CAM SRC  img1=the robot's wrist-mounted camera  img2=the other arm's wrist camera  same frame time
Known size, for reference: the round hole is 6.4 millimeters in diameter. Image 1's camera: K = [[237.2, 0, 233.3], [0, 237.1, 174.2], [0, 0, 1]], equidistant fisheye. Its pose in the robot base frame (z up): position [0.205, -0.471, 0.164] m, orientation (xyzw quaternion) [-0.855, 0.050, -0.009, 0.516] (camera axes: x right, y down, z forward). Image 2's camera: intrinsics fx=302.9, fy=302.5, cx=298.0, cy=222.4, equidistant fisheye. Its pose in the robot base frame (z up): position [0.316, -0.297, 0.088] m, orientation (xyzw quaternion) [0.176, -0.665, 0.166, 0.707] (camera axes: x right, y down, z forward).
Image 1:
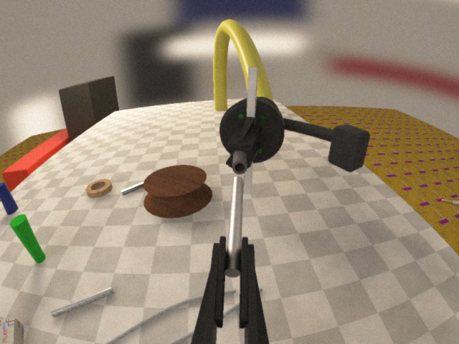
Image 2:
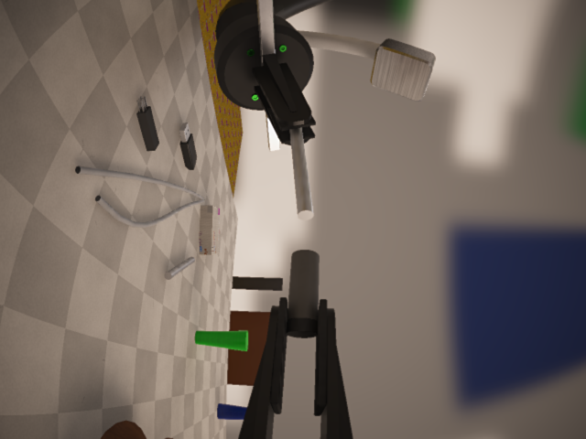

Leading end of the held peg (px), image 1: (238, 180)
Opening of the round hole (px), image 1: (239, 167)
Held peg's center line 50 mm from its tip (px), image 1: (234, 247)
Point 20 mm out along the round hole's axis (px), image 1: (239, 181)
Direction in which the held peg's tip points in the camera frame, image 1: [0.05, -0.53, 0.85]
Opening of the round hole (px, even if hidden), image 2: (305, 256)
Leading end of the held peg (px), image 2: (305, 215)
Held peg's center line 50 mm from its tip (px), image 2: (296, 134)
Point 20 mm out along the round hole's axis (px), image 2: (307, 209)
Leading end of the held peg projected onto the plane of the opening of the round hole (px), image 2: (303, 257)
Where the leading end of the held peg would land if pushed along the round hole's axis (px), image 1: (238, 168)
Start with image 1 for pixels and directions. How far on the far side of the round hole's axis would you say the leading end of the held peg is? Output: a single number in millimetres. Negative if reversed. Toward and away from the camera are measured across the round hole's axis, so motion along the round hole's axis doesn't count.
0.6
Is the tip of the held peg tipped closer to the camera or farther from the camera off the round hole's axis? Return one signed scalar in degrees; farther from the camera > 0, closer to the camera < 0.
-7
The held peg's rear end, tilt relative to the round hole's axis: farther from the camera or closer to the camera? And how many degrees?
Farther, 7°
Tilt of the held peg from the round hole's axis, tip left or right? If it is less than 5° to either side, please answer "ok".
ok
